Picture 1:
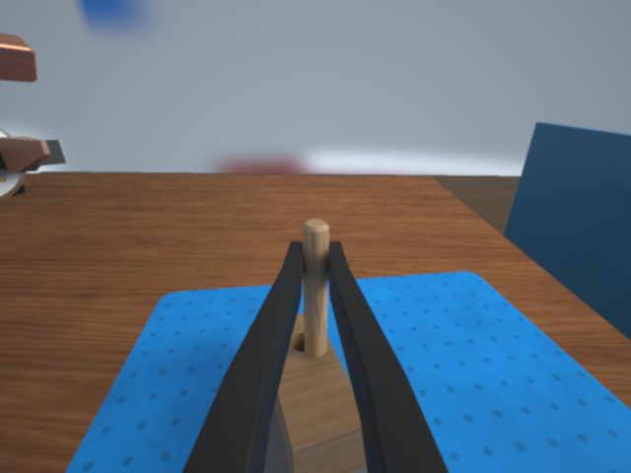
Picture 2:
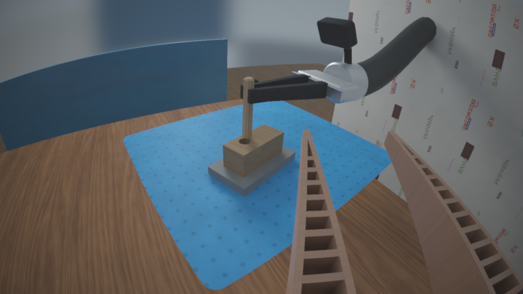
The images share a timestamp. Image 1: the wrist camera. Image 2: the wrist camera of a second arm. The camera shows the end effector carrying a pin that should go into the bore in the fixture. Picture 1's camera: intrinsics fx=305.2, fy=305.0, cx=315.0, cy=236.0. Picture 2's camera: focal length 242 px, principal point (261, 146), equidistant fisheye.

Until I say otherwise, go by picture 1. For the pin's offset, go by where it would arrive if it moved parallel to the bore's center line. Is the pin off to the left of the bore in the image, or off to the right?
It's off to the right.
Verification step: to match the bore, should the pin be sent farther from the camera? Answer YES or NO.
YES
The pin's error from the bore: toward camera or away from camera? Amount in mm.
Toward camera, 8.2 mm.
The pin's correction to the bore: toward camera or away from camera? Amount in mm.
Away from camera, 8.2 mm.
